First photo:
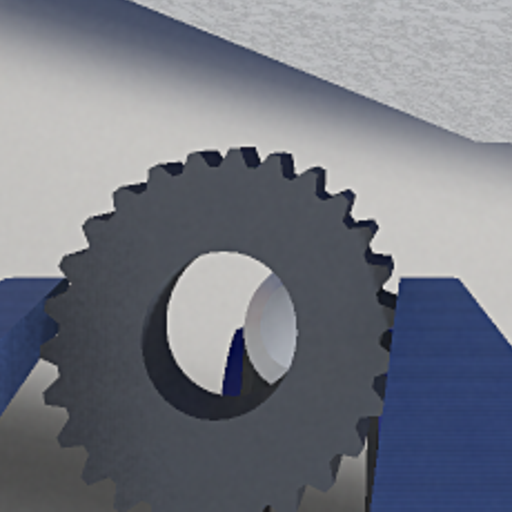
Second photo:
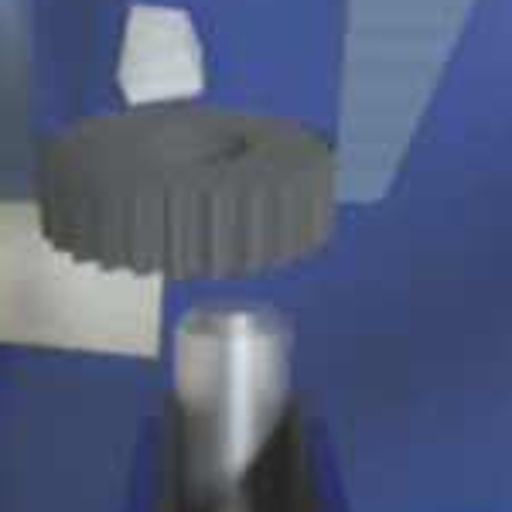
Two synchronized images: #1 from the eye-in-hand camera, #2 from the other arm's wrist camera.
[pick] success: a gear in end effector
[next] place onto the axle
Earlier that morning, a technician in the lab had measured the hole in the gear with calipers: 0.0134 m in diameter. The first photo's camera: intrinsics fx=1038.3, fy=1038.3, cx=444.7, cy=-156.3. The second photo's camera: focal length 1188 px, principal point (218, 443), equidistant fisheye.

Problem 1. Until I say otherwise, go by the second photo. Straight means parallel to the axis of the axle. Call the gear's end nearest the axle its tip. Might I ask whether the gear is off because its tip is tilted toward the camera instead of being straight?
No

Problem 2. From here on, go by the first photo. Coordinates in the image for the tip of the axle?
(302, 323)

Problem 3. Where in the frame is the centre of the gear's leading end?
(237, 317)

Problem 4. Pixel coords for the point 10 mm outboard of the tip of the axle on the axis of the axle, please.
(289, 313)

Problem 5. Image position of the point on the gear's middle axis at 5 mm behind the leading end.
(227, 327)

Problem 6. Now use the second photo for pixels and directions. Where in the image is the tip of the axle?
(232, 306)

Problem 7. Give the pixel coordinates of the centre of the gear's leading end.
(186, 220)

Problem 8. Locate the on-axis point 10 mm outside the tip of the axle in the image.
(233, 214)

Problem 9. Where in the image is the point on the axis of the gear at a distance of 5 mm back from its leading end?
(185, 176)

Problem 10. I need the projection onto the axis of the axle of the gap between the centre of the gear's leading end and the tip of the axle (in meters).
0.0094 m

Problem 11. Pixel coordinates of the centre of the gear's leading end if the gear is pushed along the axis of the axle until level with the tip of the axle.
(186, 307)

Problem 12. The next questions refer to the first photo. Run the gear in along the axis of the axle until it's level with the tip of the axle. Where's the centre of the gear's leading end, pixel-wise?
(253, 325)

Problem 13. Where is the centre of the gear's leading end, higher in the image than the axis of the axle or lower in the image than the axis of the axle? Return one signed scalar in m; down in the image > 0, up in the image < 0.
0.0003

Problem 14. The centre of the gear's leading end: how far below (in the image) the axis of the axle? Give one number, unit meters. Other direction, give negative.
0.0003
